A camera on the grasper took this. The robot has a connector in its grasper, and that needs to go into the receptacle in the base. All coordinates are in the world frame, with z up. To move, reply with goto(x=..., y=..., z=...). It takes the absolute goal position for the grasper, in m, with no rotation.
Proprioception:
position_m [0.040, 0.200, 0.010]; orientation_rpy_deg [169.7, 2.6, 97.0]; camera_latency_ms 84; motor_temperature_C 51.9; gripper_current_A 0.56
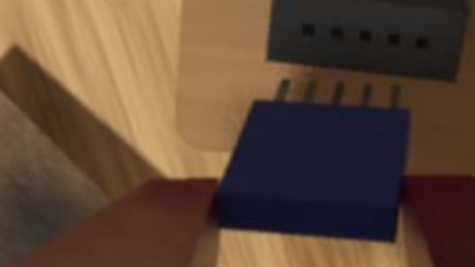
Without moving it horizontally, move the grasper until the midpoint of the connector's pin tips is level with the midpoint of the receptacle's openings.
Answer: goto(x=0.040, y=0.200, z=0.009)
